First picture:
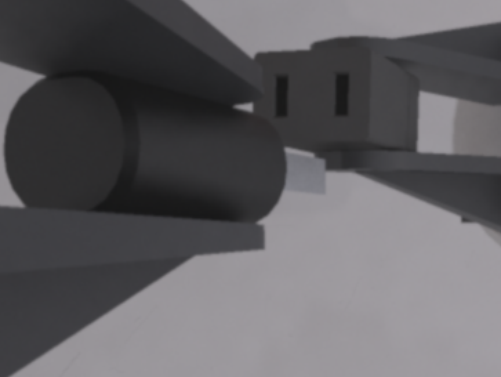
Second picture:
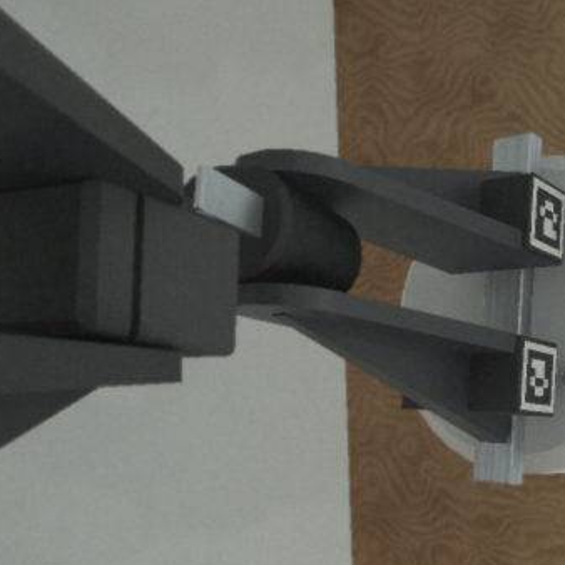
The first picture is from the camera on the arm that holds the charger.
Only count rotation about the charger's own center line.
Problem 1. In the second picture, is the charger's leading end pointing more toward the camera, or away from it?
toward
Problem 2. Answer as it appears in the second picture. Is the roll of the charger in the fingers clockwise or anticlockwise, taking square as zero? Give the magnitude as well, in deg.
0 deg
